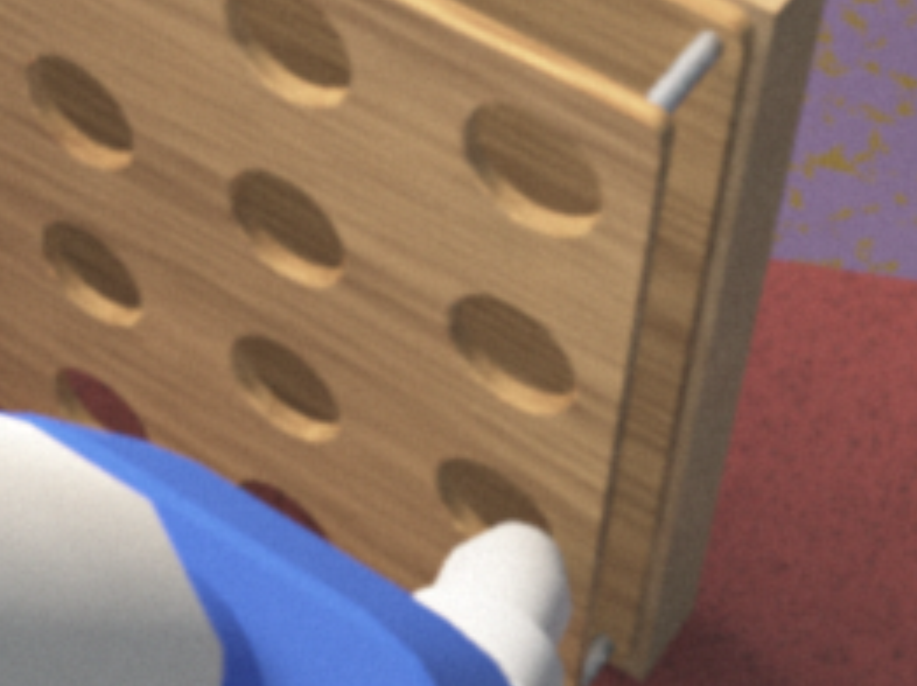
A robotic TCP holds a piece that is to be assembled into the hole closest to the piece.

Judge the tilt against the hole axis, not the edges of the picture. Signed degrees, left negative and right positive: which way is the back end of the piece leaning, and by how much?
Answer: +9°
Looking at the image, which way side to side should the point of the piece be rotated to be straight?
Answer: Right
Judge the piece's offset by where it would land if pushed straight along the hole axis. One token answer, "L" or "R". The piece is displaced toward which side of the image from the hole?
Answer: R
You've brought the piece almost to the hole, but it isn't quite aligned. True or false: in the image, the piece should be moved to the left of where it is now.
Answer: True
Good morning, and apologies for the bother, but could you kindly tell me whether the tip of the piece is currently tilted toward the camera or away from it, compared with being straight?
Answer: Away
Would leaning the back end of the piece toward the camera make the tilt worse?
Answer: Yes
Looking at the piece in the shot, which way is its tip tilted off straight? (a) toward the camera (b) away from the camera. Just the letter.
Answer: b
